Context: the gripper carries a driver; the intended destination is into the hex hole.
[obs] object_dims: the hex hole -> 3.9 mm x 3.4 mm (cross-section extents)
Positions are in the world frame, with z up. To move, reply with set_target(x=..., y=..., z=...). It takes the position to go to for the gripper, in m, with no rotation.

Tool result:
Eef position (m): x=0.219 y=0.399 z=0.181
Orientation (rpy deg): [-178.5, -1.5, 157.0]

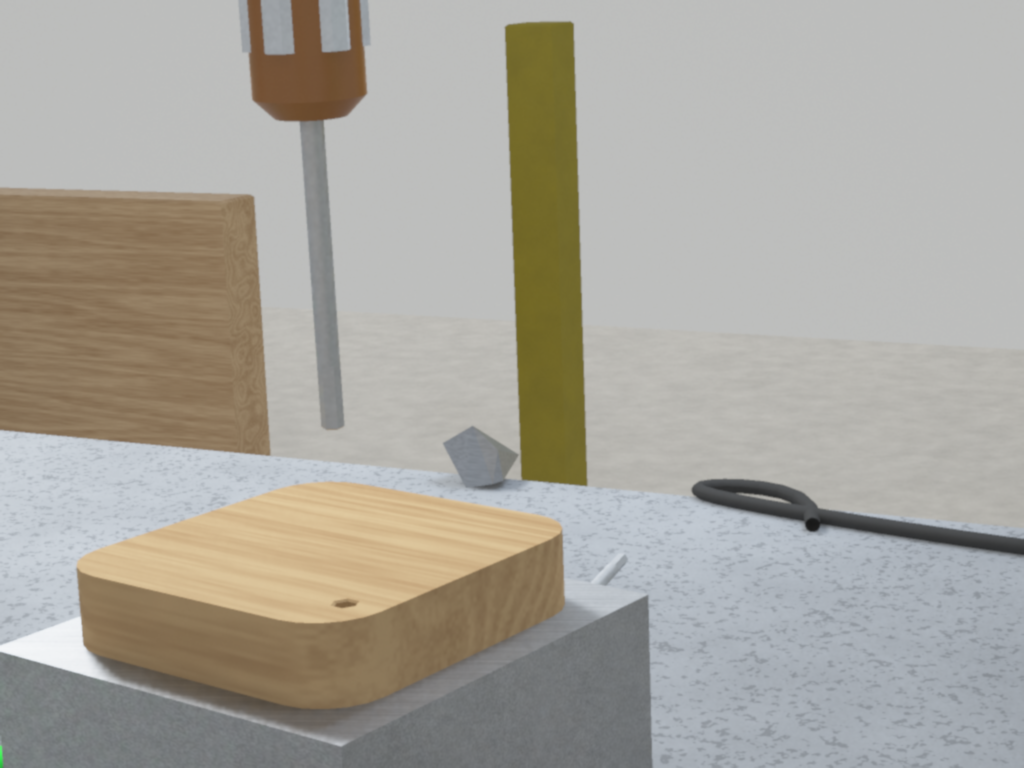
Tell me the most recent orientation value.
[-178.5, -1.5, 157.0]
